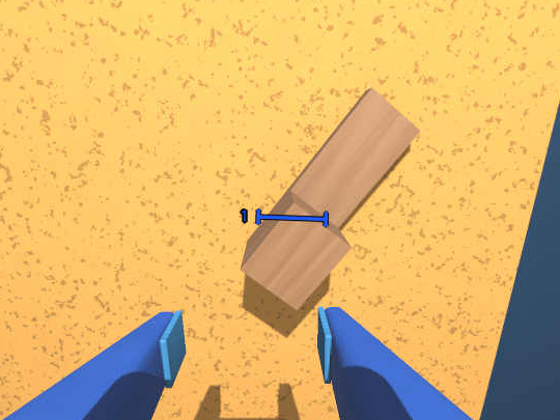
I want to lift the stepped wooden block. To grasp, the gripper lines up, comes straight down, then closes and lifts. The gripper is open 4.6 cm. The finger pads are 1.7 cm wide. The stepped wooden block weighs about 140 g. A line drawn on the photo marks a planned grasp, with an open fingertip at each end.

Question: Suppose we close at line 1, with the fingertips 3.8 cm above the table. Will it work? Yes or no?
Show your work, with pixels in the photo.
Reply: Open fingertips: [258, 216] and [325, 219]
Way in: a finger hits the stepped wooden block at [332, 232].
Answer: No
